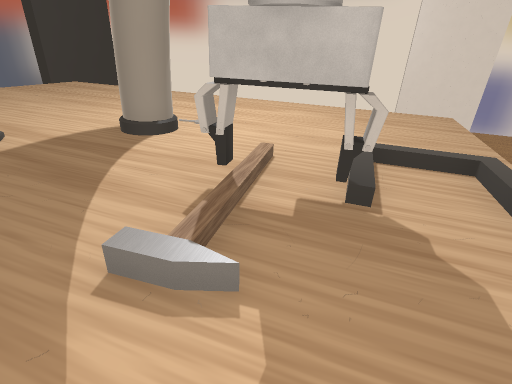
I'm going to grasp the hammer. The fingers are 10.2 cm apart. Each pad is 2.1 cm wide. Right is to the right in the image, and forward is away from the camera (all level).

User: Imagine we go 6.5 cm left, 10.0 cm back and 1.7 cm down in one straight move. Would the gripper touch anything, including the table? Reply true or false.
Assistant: false
